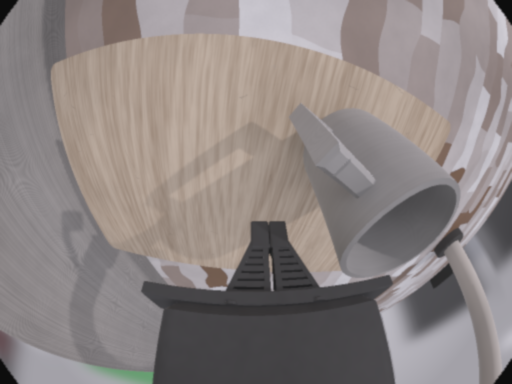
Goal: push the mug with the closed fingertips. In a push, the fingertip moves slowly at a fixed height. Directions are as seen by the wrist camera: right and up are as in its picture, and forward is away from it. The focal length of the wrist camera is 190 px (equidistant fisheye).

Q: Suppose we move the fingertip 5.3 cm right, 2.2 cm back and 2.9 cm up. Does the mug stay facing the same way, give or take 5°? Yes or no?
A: No

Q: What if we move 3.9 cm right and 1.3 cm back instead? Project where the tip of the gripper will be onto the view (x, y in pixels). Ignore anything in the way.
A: (340, 227)

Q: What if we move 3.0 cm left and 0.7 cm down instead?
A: (216, 238)

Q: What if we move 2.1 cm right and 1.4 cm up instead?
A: (304, 201)

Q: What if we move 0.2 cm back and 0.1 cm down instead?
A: (267, 228)

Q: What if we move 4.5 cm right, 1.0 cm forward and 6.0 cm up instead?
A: (331, 132)

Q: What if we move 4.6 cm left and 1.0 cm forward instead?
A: (194, 222)
